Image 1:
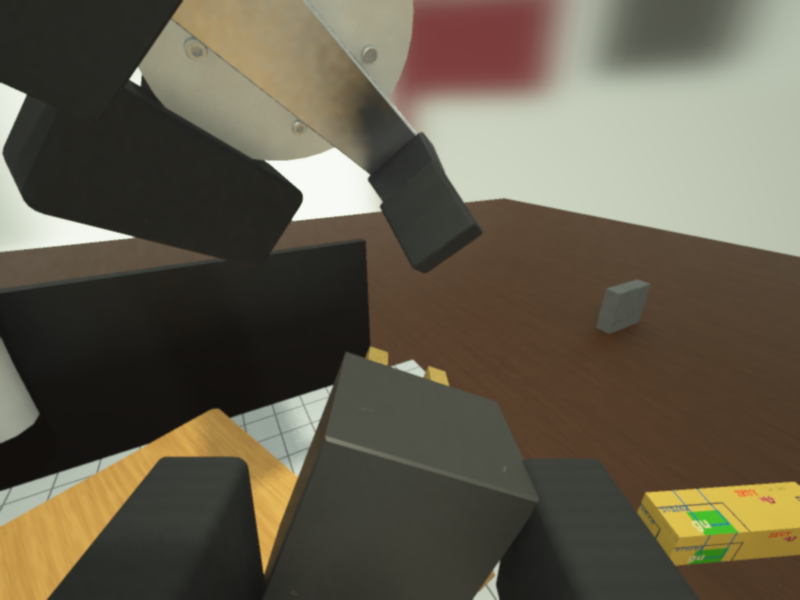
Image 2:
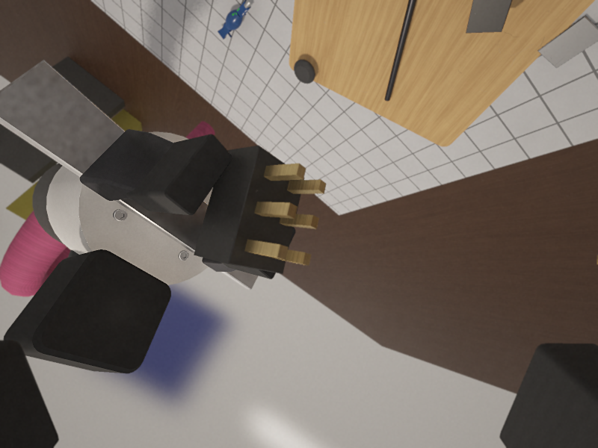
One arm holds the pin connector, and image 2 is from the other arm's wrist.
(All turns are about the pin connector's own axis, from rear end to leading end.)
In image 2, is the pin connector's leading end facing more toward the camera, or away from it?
toward

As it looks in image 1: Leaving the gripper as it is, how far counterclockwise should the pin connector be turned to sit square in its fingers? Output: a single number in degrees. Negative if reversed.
20

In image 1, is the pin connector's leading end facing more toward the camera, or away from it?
away

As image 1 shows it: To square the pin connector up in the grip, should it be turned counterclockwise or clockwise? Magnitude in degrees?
counterclockwise, 20 deg

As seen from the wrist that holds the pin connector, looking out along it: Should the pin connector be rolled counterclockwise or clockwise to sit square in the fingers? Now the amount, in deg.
counterclockwise, 20 deg
